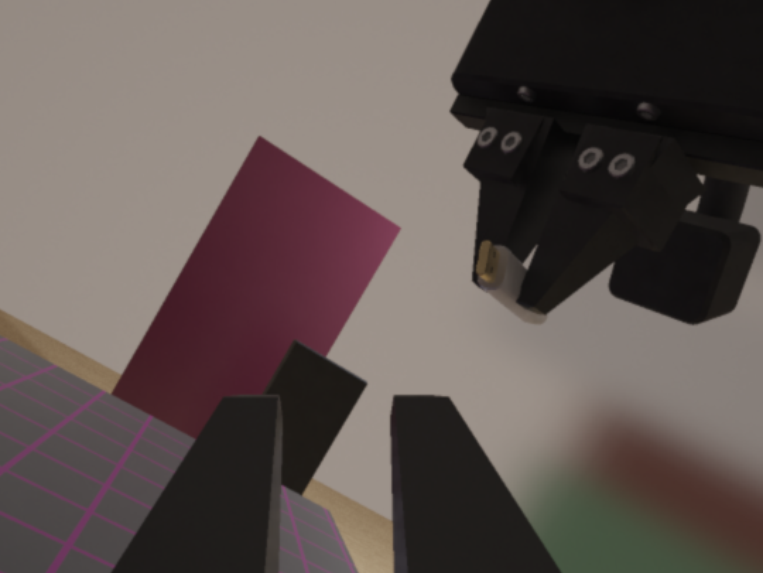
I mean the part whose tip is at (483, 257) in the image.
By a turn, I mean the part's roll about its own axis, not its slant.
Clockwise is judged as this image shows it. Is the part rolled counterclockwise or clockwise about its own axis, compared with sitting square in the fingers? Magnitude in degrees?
counterclockwise, 19.9 degrees
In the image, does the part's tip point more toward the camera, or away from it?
toward
